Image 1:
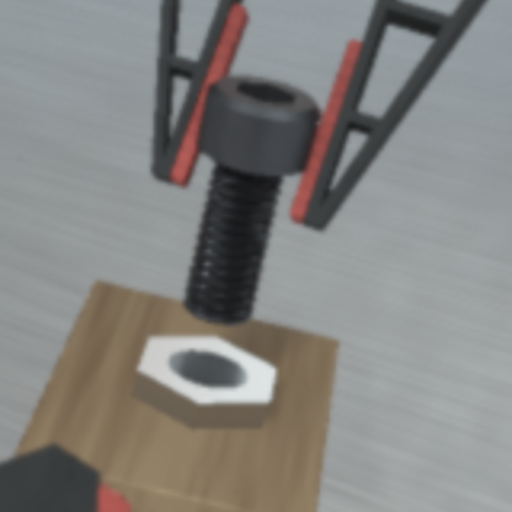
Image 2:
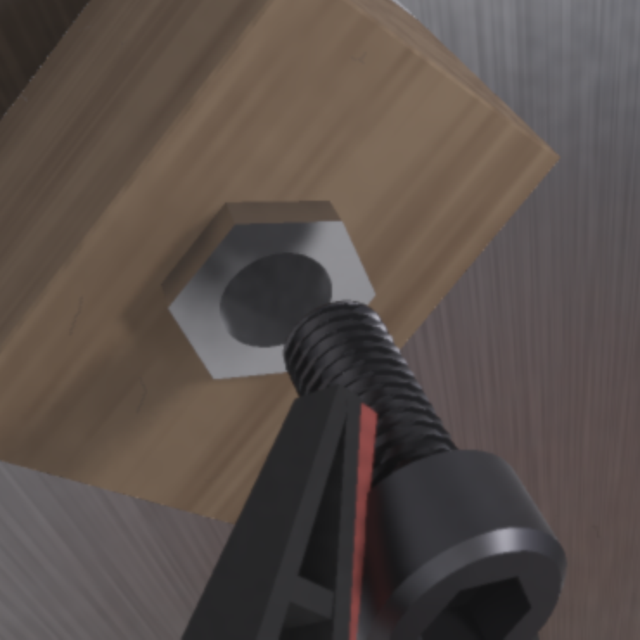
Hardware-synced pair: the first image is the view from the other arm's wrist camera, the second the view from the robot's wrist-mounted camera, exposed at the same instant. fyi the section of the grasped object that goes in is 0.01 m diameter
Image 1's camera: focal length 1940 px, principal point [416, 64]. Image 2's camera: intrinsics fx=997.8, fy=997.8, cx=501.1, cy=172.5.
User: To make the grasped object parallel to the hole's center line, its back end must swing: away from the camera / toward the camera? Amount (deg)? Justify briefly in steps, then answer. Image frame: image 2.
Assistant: If it were straight, the grasped object would be seen about 42° from end-on
It's seen about 43° from end-on
Its back end leans 43 - 42 = 1° away from the camera, so its tip points toward the camera
=> 1° toward
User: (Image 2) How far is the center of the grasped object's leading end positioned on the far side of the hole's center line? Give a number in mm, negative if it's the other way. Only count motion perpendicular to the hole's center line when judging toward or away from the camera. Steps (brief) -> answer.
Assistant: Image 2: tip at [332, 340], hole at [277, 301]
Image 1: tip at [216, 310], hole at [208, 369]
Let g be the gap along the axis, d the offset away from image 2's camera, and s the offset to the right in image 2
s ≈ 3.1 mm
In image 2 it looks 5.5 mm out along the axis: 0.62 g + 0.78 d - 0.02 s = 5.5
In image 1 it looks 7.9 mm out along the axis: 0.9 g + 0.23 d - 0.36 s = 7.9
Solving: g = 10.3 mm, d = -1.0 mm
=> -1.0
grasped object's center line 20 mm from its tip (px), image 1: [247, 176]
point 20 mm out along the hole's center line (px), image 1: [241, 239]
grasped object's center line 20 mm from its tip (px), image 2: [412, 496]
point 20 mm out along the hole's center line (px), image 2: [336, 433]
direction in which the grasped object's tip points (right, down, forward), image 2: [-0.44, -0.48, 0.76]
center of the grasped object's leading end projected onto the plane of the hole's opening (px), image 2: [302, 280]
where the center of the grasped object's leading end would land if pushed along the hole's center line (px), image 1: [200, 377]
